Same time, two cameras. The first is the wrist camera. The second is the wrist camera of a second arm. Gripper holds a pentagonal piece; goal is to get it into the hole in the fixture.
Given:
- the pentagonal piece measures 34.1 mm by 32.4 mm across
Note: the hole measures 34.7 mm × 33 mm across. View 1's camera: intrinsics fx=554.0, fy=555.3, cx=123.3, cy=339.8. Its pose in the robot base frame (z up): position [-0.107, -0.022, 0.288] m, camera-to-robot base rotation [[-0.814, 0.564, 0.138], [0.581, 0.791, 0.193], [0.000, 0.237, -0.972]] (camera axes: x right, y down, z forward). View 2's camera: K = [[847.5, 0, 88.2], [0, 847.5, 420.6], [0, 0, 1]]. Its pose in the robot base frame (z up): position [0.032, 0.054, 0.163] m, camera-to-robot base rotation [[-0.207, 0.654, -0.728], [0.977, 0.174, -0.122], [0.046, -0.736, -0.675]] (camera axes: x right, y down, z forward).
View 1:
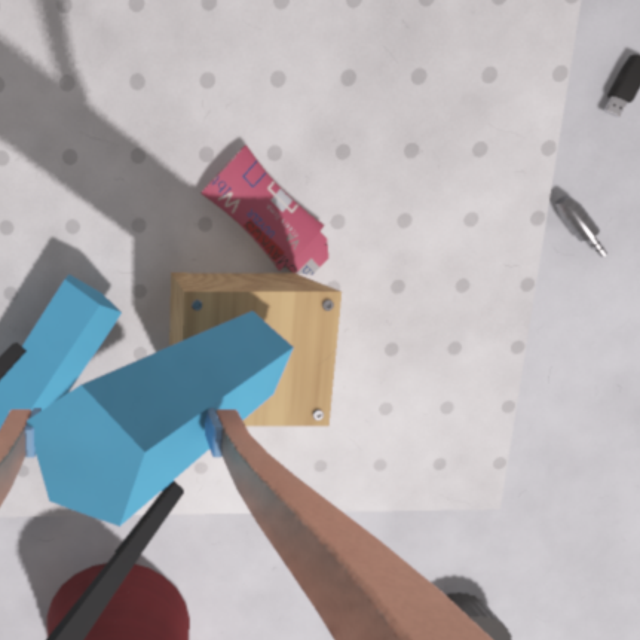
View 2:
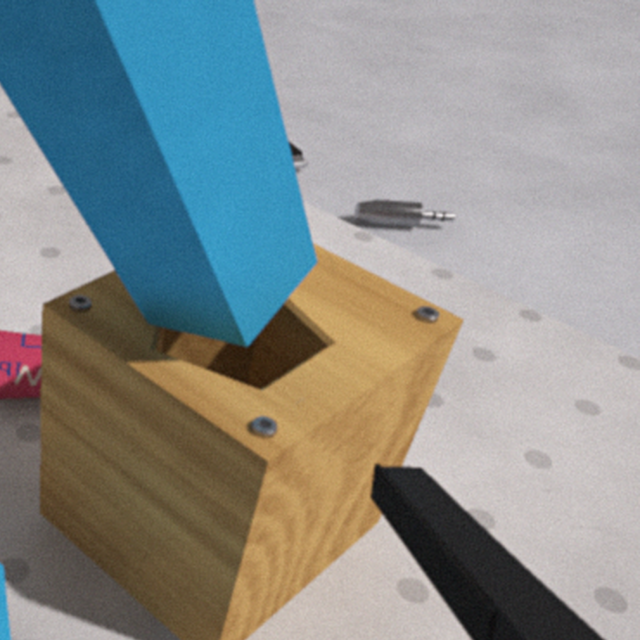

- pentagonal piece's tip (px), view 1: [250, 354]
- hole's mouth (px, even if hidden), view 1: [241, 363]
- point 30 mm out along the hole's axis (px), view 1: [258, 386]
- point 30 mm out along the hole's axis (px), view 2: [265, 188]
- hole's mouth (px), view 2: [237, 327]
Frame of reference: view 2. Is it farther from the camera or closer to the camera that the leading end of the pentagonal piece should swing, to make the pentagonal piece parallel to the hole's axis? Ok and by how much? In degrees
closer, 28°
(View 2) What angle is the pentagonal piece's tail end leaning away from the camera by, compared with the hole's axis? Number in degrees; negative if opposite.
-28
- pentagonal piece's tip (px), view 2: [223, 271]
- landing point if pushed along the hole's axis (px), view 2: [216, 310]
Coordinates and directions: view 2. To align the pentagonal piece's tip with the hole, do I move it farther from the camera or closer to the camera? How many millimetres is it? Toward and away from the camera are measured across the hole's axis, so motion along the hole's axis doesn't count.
closer, 4.5 mm
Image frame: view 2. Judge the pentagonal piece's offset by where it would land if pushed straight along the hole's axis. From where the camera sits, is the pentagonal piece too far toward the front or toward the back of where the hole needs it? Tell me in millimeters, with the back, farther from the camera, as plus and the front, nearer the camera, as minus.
+4.5 mm
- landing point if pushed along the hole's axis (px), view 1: [245, 349]
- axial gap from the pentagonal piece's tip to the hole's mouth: 9.4 mm
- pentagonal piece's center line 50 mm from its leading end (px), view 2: [146, 86]
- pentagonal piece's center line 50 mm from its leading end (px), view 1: [196, 387]
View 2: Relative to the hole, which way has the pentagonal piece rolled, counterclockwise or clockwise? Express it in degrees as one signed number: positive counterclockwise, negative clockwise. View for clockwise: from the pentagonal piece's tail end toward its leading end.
0
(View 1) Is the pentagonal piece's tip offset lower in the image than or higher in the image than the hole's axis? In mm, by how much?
higher, 6.3 mm
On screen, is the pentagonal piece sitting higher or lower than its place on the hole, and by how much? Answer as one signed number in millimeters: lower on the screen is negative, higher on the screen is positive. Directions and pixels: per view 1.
+6.3 mm
